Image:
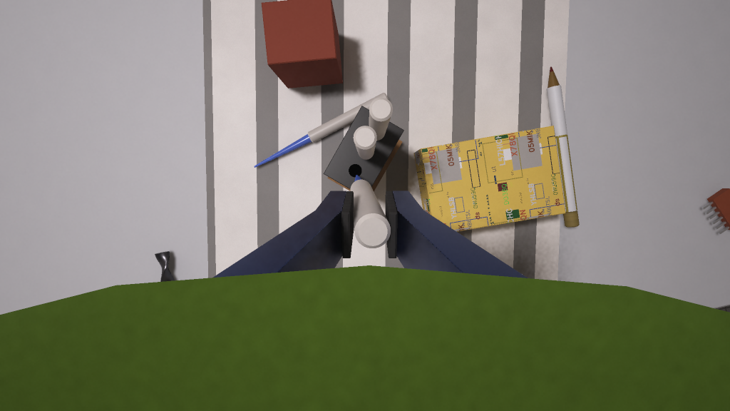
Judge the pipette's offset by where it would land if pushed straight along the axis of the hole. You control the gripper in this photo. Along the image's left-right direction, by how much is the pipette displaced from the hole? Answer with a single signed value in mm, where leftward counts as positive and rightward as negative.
-1.2 mm

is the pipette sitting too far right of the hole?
yes

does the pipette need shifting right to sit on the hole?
no

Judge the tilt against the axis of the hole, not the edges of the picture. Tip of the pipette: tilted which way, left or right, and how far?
3.7° to the left

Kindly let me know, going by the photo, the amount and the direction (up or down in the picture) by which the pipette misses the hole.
Down, 3.3 mm

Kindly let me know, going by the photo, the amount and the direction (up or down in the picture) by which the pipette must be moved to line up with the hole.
Up, 3.3 mm

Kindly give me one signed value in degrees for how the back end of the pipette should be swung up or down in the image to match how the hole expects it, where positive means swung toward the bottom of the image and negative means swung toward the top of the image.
-7.8°

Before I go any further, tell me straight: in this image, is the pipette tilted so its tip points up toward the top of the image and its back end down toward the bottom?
Yes

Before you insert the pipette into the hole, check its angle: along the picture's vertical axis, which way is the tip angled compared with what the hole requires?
Up
